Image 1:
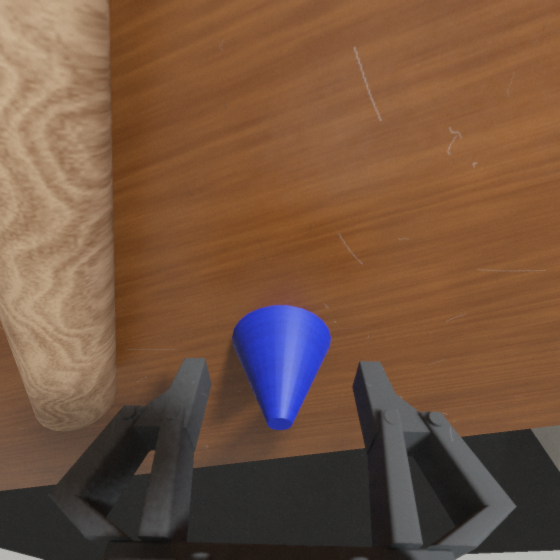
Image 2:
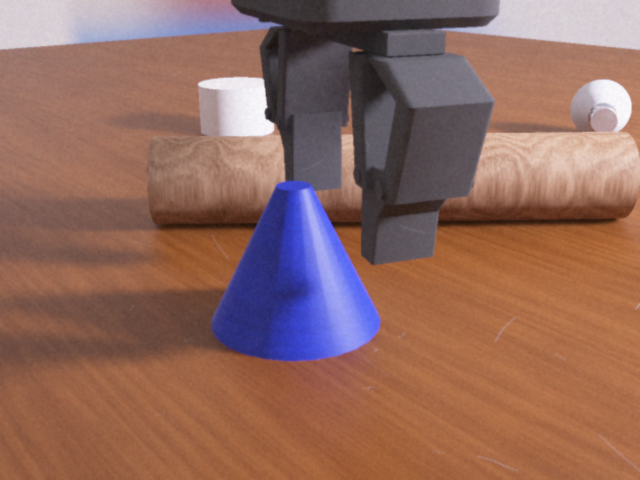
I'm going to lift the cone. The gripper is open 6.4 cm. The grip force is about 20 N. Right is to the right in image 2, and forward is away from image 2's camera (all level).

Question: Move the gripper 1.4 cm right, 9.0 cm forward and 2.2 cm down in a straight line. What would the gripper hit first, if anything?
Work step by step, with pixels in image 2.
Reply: Path of the gripper's tip: [350, 217] to [373, 197]
Height above the table: 3.4 cm to 1.3 cm
After 4.0 cm, a finger hits the wooden rod at [345, 175].
Answer: The wooden rod
